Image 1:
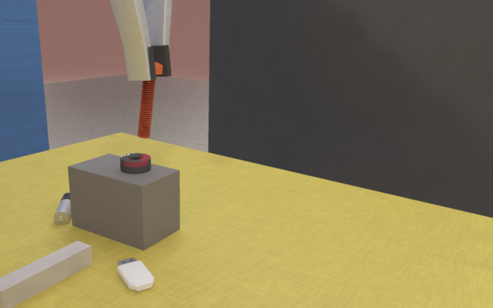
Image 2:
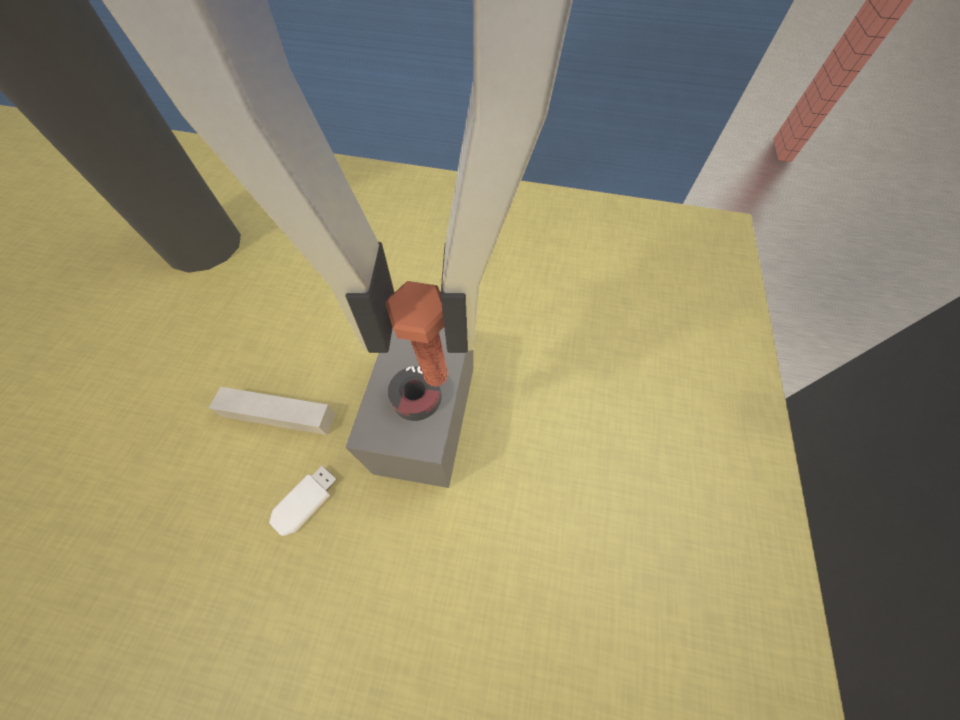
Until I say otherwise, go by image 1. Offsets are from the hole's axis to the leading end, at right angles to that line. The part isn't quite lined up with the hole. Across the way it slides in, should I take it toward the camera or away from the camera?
toward

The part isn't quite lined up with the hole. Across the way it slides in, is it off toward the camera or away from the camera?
away

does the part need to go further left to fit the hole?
yes

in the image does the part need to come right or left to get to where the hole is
left

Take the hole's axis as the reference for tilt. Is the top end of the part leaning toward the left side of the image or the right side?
Right side

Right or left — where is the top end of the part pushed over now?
It is pushed over to the right.

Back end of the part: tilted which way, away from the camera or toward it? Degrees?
Toward the camera, 4°

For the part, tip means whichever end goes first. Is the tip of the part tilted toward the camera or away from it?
away
